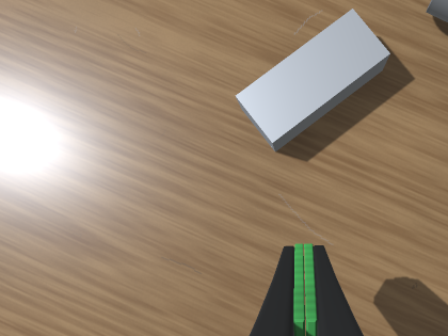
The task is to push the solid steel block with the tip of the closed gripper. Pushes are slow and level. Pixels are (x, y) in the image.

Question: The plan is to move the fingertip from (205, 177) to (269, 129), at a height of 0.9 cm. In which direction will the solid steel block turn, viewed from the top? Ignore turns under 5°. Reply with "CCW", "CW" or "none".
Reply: none
